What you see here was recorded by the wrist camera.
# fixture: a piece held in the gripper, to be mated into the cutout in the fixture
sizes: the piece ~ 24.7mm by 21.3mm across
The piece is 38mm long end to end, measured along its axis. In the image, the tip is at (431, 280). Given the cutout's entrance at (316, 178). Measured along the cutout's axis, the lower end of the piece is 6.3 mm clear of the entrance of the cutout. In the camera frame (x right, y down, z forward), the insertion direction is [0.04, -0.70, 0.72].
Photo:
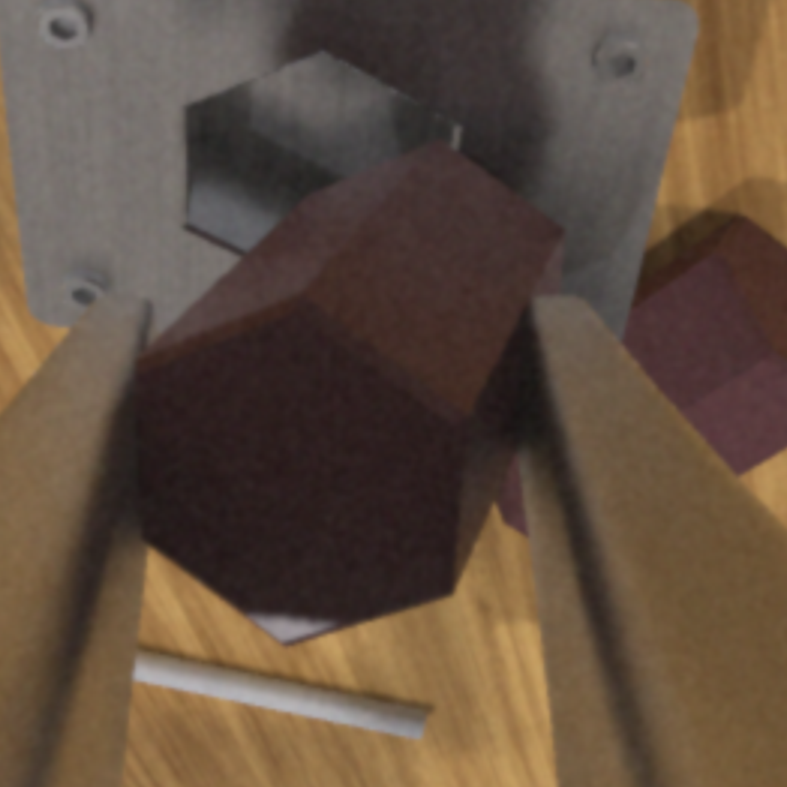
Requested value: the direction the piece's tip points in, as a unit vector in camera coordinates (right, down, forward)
[0.28, -0.32, 0.90]
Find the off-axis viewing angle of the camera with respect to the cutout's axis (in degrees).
41 degrees
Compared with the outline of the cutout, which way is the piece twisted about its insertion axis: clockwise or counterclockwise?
It's twisted counterclockwise.
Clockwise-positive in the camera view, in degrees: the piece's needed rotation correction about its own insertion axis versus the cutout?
4°
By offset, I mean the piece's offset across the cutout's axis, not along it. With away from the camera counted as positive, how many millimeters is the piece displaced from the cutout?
5 mm
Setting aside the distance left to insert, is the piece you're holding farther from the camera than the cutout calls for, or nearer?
Farther
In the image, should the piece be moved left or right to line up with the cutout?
Left
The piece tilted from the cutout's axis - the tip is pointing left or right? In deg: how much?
right, 14 degrees
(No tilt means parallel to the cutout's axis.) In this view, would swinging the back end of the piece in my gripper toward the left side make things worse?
Yes
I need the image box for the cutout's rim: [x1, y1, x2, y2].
[184, 63, 452, 281]
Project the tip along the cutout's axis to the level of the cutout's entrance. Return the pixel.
(431, 228)
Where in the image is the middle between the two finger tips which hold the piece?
(339, 364)
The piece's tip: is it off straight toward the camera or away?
Away, by 24°.
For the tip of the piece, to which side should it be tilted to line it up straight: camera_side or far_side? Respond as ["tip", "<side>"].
["tip", "camera_side"]
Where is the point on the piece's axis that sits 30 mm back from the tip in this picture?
(327, 427)
